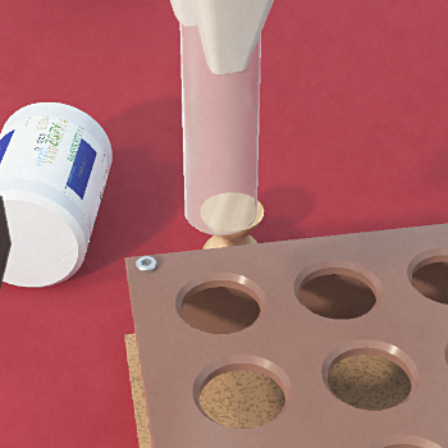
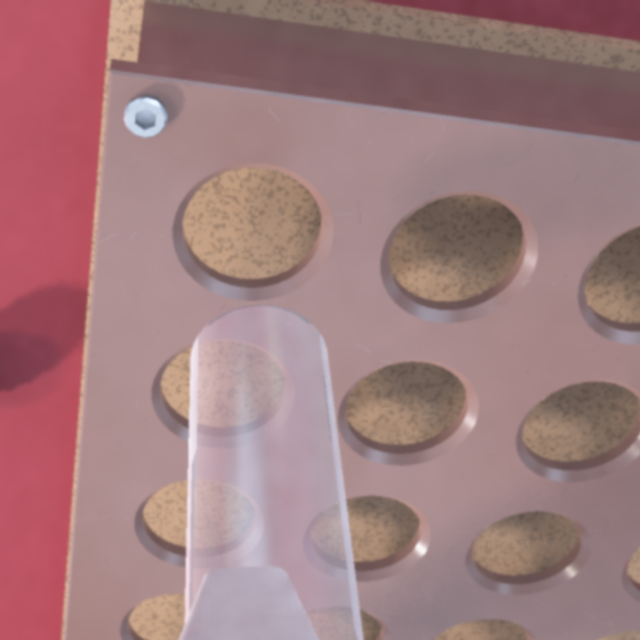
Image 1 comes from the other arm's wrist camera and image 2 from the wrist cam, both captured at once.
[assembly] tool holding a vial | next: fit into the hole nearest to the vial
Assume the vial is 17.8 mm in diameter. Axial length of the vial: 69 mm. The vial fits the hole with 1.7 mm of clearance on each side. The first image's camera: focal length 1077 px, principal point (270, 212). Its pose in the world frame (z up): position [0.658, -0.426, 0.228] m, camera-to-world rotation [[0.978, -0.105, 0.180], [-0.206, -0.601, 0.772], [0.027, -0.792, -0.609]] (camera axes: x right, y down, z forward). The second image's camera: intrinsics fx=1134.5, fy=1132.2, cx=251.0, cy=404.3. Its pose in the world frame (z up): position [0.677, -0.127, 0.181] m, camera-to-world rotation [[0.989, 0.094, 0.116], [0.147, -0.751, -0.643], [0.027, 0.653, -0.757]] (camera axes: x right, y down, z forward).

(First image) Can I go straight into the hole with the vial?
Yes. It's lined up and straight, so push it straight in.

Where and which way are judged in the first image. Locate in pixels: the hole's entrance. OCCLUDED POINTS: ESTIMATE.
(221, 302)

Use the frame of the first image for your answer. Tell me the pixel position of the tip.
(221, 215)

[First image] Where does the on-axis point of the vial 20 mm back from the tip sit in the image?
(220, 148)

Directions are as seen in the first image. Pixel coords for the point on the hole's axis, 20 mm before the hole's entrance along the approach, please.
(221, 243)

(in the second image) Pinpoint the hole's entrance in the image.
(253, 235)

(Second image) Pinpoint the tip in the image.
(258, 355)

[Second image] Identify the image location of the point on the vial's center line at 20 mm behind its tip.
(264, 461)

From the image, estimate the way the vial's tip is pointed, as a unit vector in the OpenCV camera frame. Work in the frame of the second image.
[-0.03, -0.65, 0.76]

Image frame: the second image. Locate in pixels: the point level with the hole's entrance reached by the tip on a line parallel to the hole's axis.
(252, 235)

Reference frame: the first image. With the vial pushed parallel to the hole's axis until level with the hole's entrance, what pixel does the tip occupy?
(221, 302)
